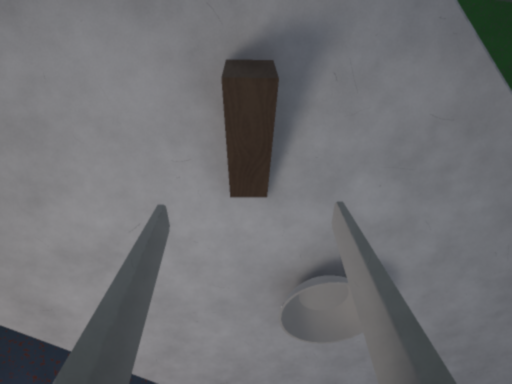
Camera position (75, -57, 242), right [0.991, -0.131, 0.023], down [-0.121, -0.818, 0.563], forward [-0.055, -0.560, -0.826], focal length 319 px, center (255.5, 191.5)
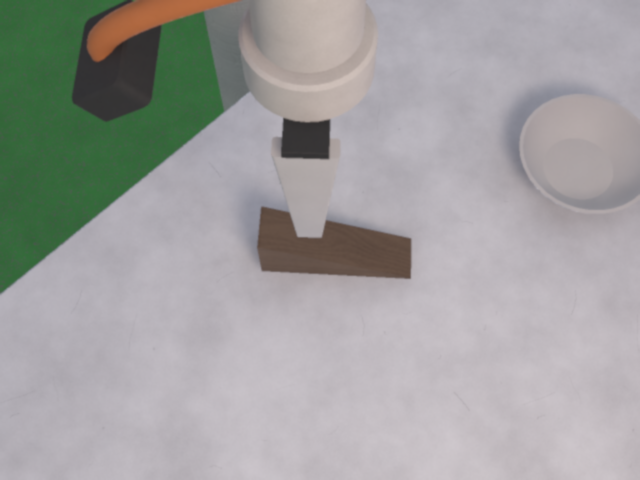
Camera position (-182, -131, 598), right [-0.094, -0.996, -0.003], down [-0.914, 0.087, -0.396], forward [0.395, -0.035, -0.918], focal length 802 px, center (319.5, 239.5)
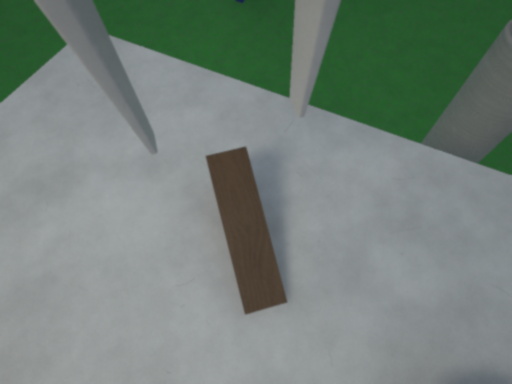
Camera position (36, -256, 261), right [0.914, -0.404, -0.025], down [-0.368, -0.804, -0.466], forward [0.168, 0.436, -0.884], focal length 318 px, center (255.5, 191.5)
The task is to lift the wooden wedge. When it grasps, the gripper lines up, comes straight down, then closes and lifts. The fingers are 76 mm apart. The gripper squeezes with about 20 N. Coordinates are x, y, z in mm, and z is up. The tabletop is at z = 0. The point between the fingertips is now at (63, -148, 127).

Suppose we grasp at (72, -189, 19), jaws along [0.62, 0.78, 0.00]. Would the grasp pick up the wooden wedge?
No.
